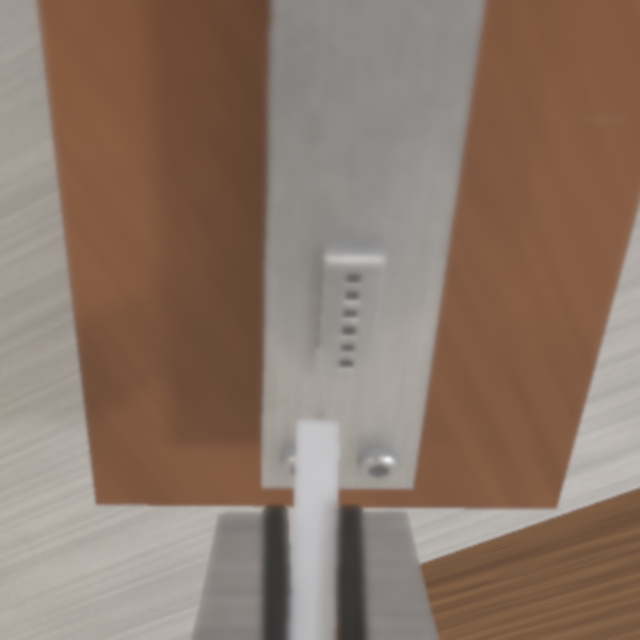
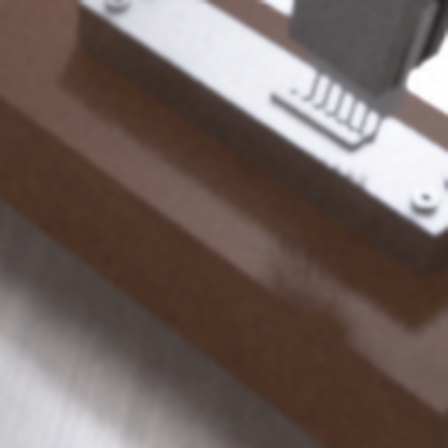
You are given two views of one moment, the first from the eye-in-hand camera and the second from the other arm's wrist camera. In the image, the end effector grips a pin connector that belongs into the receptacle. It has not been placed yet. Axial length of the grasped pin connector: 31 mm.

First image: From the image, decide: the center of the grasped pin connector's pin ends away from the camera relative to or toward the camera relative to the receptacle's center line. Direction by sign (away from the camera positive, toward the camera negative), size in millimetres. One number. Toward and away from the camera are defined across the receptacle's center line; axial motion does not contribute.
5.6

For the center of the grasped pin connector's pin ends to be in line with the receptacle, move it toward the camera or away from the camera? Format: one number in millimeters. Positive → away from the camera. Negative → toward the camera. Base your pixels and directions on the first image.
-5.6

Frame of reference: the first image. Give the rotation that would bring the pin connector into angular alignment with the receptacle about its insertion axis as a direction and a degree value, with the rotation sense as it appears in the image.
clockwise 2.6 deg

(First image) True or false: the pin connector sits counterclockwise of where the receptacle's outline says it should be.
True.

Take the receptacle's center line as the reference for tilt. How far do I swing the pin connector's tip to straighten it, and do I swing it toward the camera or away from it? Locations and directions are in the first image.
8.6°, away from the camera

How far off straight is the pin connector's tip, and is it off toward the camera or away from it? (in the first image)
8.6°, toward the camera

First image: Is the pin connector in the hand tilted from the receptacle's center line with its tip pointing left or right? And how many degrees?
Right, 3.1°

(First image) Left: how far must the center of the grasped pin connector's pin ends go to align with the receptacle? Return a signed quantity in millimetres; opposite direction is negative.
-3.0

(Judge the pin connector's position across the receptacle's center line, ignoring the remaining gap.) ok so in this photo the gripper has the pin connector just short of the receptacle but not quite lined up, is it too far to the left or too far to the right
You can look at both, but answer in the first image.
too far to the left
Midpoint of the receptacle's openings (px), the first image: (349, 323)
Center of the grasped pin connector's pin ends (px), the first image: (320, 383)
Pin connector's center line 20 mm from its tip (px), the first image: (315, 596)
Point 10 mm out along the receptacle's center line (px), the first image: (354, 414)
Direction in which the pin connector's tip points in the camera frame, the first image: [0.05, -0.76, 0.64]
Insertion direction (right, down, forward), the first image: [0.00, -0.66, 0.75]
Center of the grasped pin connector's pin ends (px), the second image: (341, 121)
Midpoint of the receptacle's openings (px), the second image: (322, 110)
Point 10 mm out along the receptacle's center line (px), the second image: (331, 60)
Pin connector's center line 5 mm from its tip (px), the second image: (348, 99)
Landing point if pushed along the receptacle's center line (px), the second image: (339, 133)
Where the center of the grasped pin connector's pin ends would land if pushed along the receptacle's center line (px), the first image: (319, 361)

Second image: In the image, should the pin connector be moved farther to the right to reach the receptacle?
No

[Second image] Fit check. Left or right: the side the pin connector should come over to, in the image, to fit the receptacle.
Left
